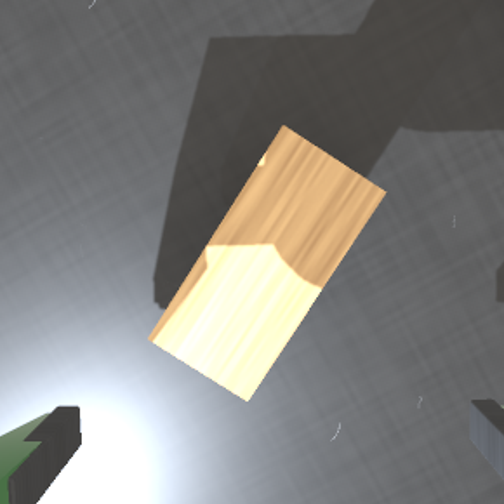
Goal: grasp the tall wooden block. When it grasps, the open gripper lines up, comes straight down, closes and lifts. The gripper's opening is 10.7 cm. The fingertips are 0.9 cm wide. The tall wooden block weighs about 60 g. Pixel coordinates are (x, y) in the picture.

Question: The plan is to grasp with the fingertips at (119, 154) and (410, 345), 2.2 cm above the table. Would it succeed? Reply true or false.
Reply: true
